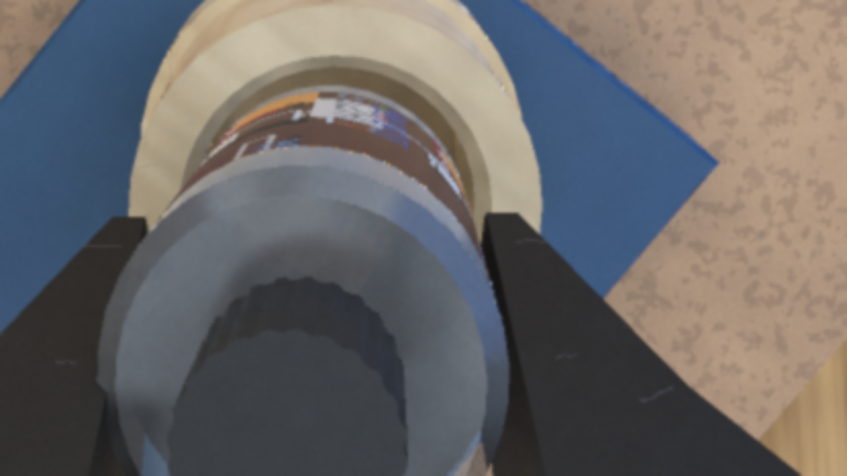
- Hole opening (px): (335, 209)
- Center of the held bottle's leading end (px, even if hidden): (330, 220)
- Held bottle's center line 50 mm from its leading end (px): (299, 381)
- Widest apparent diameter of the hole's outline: 282 px
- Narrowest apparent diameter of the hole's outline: 272 px
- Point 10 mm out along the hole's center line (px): (337, 239)
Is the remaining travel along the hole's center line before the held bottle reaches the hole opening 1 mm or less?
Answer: No
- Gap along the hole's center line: 6.5 mm
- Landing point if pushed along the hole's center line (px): (329, 201)
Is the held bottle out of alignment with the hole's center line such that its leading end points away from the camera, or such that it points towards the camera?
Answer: Away
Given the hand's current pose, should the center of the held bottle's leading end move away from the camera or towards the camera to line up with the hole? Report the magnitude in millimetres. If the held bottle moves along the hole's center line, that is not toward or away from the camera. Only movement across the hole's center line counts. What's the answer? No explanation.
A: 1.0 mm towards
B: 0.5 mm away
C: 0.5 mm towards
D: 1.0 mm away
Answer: D
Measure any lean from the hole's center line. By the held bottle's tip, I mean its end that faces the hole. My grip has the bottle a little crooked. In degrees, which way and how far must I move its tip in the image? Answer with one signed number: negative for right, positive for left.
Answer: 3°
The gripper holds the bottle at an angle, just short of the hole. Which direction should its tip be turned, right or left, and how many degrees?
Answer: Left, 3 degrees
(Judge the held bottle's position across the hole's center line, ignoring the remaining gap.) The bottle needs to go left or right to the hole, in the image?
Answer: Right
